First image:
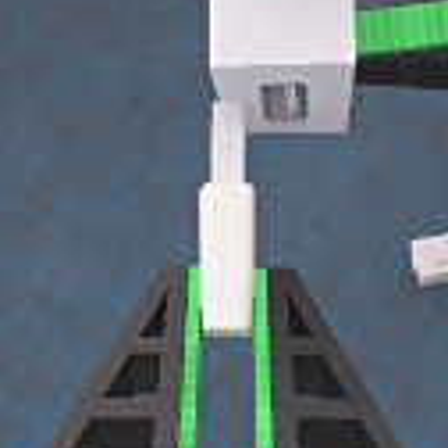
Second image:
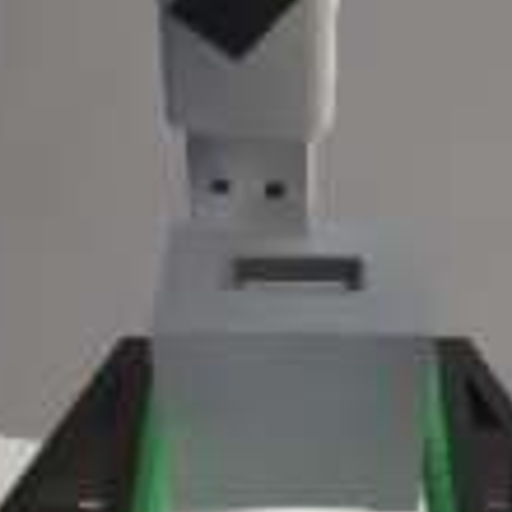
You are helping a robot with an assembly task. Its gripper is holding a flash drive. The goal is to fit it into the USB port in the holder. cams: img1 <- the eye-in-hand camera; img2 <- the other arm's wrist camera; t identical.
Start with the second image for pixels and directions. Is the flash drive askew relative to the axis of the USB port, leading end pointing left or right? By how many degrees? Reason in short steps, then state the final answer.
Leading end at (252, 223)
10 mm back along its center line: (250, 138)
If it were straight, that would be at (249, 137)
The difference has a component of 0.9 px right
At about 10.33 px/mm, that's 0.9 / 10.33 = 0.1 mm
Its tail end leans asin(0.1 / 10) = 1° that way, so its leading end points left
Final answer: 1 degree left

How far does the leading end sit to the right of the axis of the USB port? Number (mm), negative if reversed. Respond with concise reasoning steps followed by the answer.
Leading end at (252, 223), USB port at (294, 273)
Gap along the axis ≈ 0.2 mm
Pushed straight in, it lands at (252, 225)
Its miss has a component of 40.5 px left
Scale that way ≈ 10.04 px/mm
Offset = 40.5 / 10.04 = 4.0 mm
Final answer: -4.0

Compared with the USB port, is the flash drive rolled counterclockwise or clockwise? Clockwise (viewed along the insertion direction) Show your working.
Across its leading end, its midline runs from (195, 219) to (310, 227)
Matched to the USB port, that would run from (194, 222) to (311, 224)
So it's rolled about 6° clockwise
Final answer: clockwise

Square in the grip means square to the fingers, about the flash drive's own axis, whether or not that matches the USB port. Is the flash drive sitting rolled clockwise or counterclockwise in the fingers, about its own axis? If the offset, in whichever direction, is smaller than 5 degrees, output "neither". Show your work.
Across its leading end, its midline runs from (195, 219) to (310, 227)
Square in the fingers, that would run from (195, 219) to (310, 227)
So it's rolled about 0°
Final answer: neither

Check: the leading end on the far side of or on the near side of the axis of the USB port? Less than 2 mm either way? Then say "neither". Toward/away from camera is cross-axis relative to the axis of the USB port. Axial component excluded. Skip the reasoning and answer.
far side

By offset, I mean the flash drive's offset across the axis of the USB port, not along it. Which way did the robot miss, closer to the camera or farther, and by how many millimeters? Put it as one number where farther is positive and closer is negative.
+8.6 mm
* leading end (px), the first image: (228, 116)
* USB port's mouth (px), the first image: (284, 102)
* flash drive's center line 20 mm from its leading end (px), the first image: (227, 251)
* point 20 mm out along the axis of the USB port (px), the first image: (284, 243)
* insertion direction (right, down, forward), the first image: [0.02, -0.97, 0.23]
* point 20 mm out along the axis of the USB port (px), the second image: (293, 83)
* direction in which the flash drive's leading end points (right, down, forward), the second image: [-0.01, 0.79, 0.61]
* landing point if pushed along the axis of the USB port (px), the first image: (228, 115)

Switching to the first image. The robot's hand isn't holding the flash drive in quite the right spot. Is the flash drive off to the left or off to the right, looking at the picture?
It's off to the left.

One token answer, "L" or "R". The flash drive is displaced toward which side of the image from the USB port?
L

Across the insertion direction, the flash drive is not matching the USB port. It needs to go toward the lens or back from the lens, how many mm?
Toward the lens, 5.0 mm.
